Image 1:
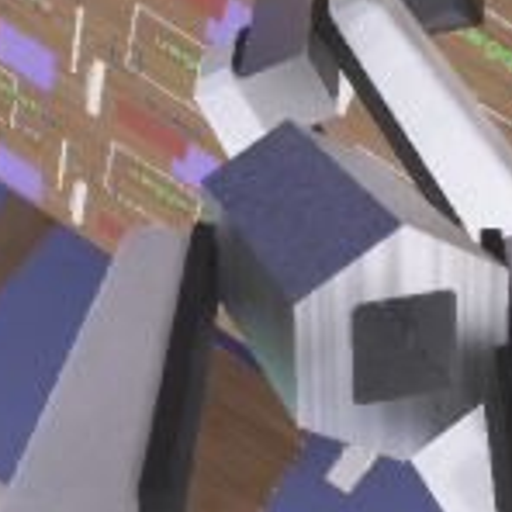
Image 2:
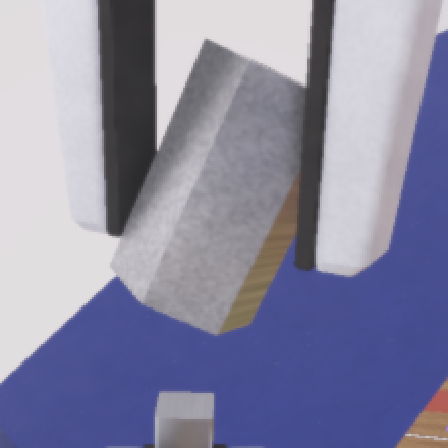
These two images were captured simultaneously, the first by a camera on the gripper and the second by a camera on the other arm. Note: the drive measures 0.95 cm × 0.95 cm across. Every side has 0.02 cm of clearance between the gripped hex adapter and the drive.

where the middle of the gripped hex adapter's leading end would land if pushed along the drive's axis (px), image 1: x=298, y=125
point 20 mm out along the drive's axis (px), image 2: x=185, y=292
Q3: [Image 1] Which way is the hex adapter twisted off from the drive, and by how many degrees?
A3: Clockwise, 27°
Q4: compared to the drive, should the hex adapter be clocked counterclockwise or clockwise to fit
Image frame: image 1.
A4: counterclockwise
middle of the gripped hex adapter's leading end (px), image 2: x=179, y=296
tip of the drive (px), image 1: x=288, y=98
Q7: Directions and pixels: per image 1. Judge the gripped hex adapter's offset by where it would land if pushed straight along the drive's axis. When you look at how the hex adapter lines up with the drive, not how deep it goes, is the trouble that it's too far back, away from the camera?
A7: Yes
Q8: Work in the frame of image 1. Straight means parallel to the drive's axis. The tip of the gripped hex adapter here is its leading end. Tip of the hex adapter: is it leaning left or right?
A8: Left.
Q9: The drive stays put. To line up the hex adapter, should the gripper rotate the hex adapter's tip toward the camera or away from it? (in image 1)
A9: Rotate the tip 15° toward the camera.
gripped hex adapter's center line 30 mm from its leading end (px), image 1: x=386, y=326
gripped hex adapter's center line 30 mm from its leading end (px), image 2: x=268, y=107
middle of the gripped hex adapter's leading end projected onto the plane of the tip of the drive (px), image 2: x=179, y=416
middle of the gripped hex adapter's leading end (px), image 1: x=290, y=216
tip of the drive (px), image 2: x=185, y=405
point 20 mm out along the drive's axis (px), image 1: x=278, y=183
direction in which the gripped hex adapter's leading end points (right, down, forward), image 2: [-0.41, 0.83, 0.38]
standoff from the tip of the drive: 20.7 mm
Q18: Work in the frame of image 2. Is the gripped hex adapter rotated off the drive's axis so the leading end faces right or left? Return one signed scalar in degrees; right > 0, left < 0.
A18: -24
